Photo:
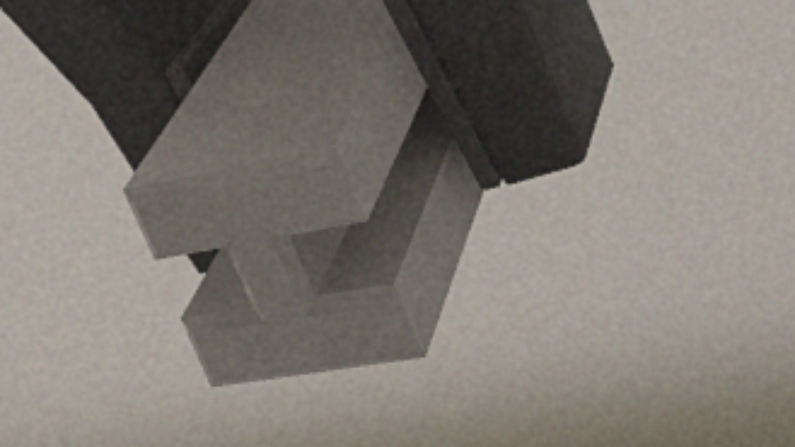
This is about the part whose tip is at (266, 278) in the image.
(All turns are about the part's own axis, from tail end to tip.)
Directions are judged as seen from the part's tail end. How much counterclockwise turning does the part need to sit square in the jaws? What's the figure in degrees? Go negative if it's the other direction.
-6

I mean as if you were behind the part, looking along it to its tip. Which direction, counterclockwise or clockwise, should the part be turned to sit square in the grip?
Clockwise

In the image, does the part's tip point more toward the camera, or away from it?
Toward

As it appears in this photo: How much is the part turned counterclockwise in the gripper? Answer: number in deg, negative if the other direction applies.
-6

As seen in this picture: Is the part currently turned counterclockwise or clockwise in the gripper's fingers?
Clockwise
